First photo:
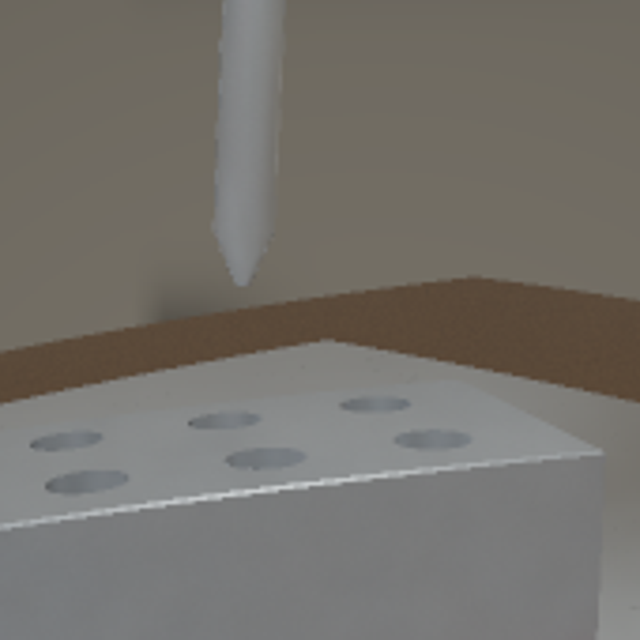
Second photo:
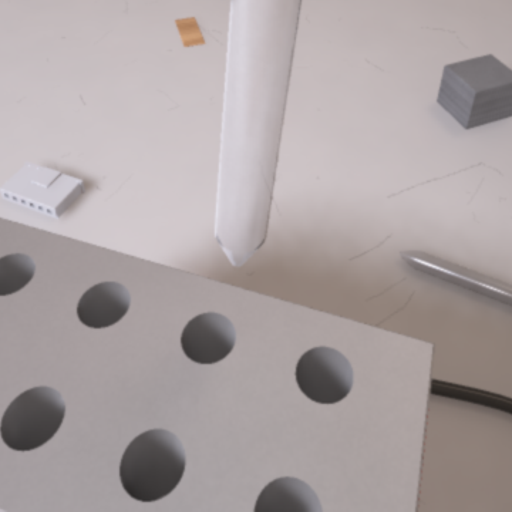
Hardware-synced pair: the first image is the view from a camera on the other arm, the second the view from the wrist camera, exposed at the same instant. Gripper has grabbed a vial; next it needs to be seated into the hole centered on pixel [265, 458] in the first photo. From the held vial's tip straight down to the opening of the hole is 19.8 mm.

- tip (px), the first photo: (242, 284)
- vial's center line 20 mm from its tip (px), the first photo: (247, 155)
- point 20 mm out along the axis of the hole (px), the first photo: (258, 311)
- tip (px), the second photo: (237, 261)
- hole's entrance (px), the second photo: (152, 463)
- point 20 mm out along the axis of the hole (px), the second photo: (136, 407)
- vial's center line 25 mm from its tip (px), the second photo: (248, 163)
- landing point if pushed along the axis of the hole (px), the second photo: (240, 321)
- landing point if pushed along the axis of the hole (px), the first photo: (248, 410)
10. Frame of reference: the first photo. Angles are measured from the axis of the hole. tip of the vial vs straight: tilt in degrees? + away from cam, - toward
-4°
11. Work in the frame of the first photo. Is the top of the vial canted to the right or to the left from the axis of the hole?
right
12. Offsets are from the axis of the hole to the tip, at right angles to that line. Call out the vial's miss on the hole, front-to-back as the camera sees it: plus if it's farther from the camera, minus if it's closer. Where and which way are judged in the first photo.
+29.8 mm
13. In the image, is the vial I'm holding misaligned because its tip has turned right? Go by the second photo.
No
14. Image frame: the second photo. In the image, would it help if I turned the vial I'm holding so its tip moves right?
Yes
